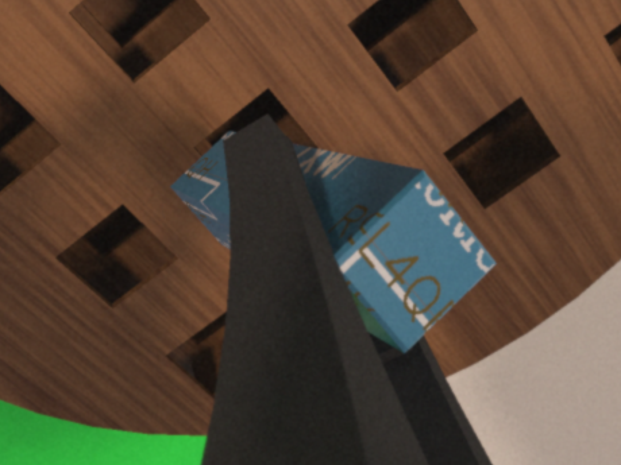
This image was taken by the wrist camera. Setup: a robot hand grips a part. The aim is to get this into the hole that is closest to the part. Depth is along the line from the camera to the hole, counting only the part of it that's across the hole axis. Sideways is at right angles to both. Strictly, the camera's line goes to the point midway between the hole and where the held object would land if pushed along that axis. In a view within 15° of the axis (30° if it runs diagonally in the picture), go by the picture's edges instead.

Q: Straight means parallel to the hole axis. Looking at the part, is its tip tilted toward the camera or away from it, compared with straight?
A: away
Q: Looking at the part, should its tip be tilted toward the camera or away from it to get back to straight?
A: toward
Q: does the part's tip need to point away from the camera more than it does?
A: no
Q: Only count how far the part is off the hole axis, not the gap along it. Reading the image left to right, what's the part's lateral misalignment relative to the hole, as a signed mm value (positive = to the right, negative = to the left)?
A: -9.9 mm
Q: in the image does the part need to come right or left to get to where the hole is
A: right
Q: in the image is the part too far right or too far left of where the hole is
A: too far left
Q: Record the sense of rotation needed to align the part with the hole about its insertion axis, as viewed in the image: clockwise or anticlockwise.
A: anticlockwise
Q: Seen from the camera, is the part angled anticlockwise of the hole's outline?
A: No
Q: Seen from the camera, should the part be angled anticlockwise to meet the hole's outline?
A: Yes
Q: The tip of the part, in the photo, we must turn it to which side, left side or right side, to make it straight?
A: right
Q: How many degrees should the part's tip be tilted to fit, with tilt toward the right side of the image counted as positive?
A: 15°
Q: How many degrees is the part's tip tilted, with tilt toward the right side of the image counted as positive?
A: -15°
